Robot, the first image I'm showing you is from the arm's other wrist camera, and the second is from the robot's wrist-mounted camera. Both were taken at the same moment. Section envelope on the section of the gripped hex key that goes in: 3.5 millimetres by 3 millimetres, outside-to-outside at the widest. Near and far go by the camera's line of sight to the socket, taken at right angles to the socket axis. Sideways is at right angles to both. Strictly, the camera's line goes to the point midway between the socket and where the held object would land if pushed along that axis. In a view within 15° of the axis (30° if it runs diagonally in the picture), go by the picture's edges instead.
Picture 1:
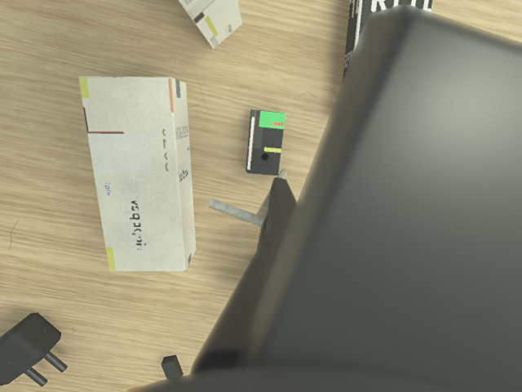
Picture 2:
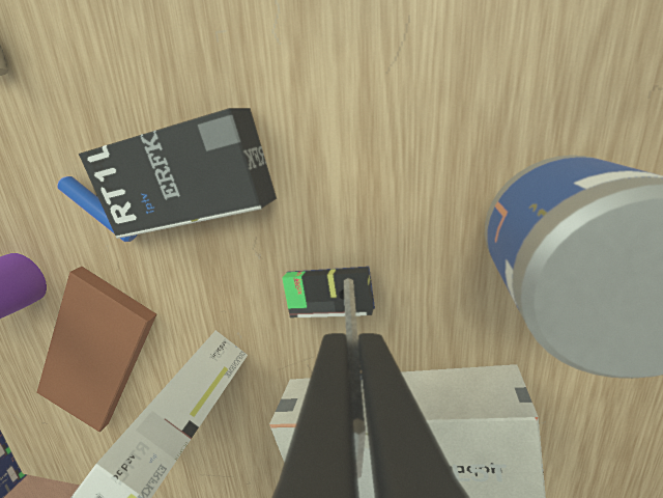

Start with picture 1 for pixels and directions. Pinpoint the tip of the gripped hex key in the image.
(284, 171)

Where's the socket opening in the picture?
(265, 157)

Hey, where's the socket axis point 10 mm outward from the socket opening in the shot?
(266, 160)

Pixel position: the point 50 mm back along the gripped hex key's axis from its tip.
(258, 220)

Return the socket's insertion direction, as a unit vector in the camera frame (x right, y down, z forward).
[-0.07, -0.28, 0.96]

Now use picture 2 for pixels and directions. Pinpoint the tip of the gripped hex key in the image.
(348, 282)

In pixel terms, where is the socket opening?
(343, 294)

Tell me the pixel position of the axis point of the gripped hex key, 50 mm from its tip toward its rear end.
(357, 430)

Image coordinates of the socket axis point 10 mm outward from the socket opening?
(338, 306)

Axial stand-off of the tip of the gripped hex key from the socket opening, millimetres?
10.9 mm

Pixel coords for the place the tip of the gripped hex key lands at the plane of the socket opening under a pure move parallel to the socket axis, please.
(353, 270)

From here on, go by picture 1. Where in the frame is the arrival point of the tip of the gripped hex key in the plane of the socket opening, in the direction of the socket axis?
(281, 167)

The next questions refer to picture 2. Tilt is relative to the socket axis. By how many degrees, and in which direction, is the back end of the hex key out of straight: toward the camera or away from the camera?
11°, away from the camera

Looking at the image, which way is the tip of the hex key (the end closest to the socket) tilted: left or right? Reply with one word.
left

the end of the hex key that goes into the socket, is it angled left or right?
left

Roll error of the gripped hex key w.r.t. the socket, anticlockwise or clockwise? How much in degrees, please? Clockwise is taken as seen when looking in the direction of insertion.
Can't tell exactly from this view: somewhere between 25° clockwise and 4° anticlockwise. I'd look again from closer, or from another side.

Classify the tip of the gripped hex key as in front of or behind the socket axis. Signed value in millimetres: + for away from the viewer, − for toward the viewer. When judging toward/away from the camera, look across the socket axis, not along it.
-10.4
